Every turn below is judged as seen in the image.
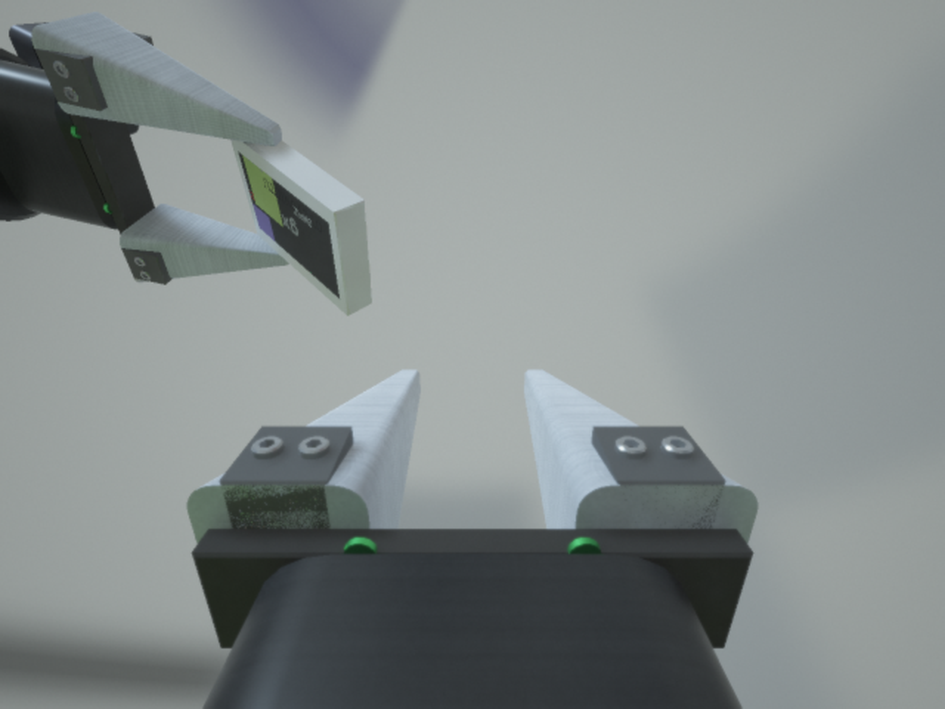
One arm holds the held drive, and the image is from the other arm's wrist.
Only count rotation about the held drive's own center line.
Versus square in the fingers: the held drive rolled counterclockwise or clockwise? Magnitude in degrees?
5 degrees counterclockwise
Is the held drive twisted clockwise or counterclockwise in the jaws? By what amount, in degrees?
5 degrees counterclockwise
